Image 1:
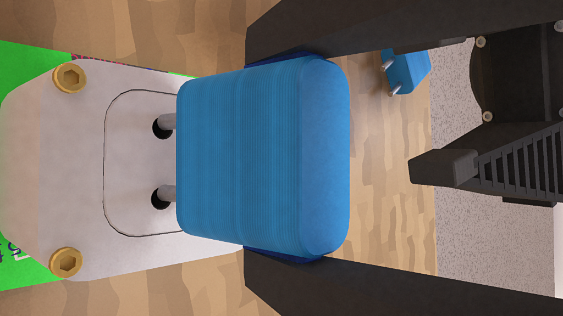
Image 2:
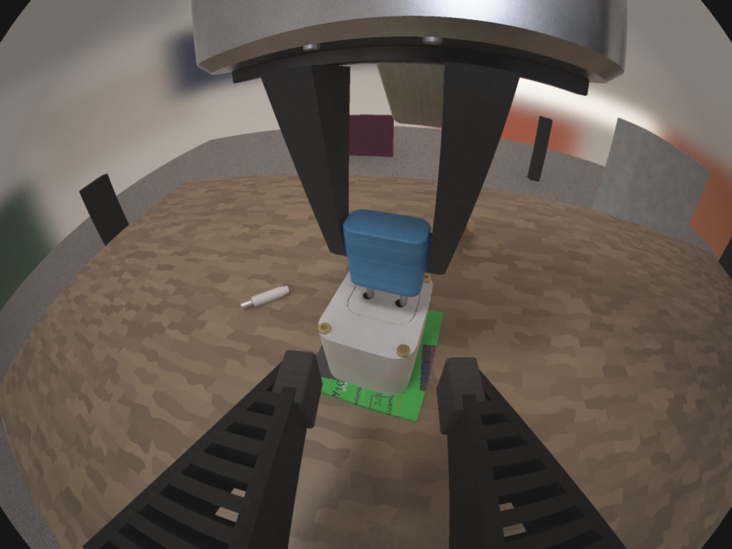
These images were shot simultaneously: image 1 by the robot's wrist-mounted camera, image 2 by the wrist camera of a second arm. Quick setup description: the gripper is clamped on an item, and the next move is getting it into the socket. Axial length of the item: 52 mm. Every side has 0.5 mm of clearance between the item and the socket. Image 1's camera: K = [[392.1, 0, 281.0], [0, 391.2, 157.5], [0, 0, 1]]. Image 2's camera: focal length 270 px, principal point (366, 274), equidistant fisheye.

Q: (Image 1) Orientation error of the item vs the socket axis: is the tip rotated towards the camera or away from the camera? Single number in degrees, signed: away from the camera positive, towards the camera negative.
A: -6

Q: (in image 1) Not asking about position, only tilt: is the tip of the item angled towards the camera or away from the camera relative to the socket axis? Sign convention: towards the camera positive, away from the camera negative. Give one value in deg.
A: 6
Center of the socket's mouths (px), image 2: (384, 299)
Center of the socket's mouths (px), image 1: (162, 163)
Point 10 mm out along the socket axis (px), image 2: (384, 286)

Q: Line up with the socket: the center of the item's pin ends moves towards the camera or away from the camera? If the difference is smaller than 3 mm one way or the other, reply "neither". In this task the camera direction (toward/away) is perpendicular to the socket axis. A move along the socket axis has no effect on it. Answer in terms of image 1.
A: neither
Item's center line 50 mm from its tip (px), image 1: (318, 157)
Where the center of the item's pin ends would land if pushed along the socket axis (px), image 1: (162, 157)
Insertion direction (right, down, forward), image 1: [-0.71, -0.01, 0.71]
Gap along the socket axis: 0.4 mm

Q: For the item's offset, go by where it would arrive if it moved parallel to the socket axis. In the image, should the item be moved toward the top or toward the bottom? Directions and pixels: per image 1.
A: Bottom

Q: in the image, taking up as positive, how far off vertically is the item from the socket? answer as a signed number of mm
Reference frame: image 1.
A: +1.6 mm
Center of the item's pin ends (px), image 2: (386, 299)
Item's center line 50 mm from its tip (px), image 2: (386, 227)
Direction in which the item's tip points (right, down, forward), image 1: [-0.78, 0.00, 0.63]
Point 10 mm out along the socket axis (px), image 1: (181, 163)
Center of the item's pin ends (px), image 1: (163, 157)
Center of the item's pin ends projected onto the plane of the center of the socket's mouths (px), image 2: (386, 300)

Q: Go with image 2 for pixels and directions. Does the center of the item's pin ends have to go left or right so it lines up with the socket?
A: Left

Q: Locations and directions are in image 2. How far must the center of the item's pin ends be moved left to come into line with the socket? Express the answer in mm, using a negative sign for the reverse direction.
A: 1.5
